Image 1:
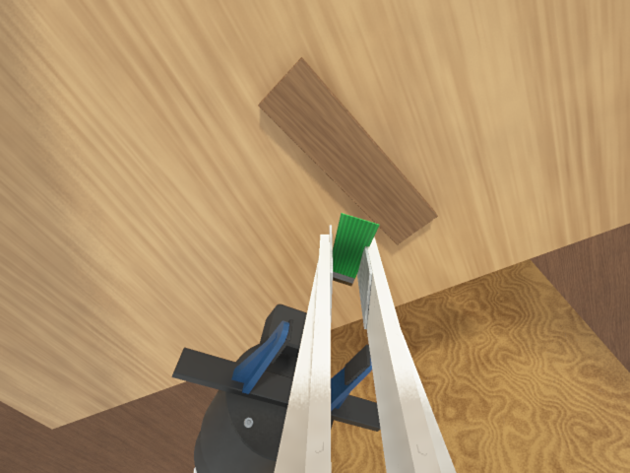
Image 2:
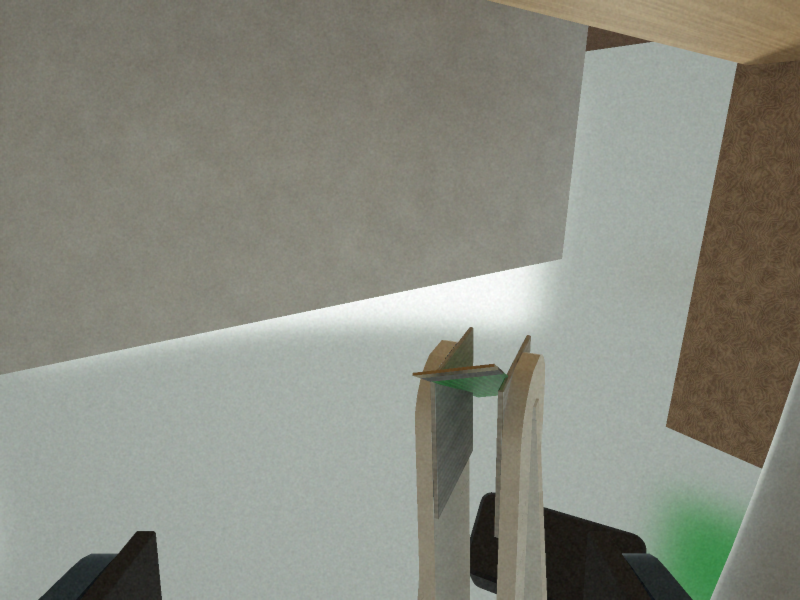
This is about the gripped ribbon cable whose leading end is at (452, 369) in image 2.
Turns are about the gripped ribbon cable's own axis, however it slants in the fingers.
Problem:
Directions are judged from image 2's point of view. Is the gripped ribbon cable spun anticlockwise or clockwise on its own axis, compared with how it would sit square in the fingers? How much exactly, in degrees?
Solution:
Anticlockwise, 16 deg
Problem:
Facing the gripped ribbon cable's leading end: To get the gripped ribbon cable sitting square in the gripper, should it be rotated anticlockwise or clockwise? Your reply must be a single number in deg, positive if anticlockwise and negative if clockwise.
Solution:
-16
